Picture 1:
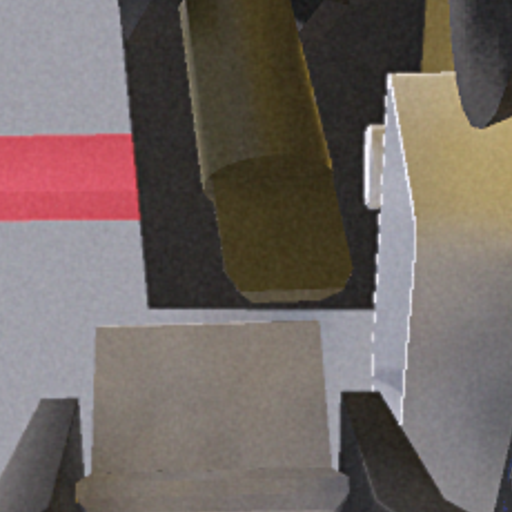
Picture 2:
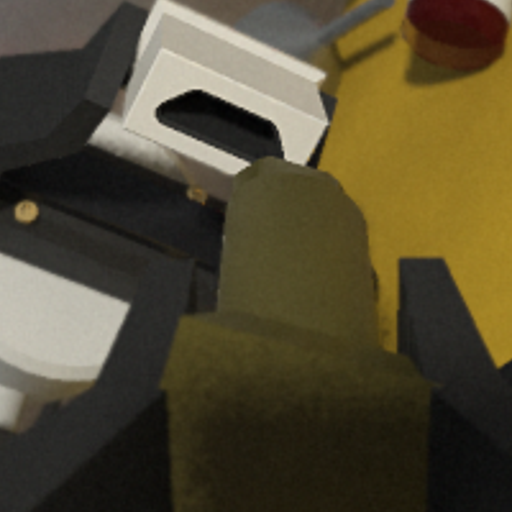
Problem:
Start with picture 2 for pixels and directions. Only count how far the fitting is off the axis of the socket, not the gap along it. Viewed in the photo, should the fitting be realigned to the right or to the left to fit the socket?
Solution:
Left

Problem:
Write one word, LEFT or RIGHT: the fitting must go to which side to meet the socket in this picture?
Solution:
LEFT

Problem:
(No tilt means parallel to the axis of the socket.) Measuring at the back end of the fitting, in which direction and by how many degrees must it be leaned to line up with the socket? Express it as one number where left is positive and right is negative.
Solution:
-4.7°

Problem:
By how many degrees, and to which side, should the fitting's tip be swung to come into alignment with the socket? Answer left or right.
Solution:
4.7 degrees, left

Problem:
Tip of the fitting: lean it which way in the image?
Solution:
Left

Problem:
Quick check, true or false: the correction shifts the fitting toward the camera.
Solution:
True

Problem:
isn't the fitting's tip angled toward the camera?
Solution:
no

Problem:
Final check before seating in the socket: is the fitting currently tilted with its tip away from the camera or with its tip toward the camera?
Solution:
It is tilted with its tip 3.6° away from the camera.

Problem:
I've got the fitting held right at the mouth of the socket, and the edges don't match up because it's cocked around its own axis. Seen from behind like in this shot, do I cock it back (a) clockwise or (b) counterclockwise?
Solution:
a
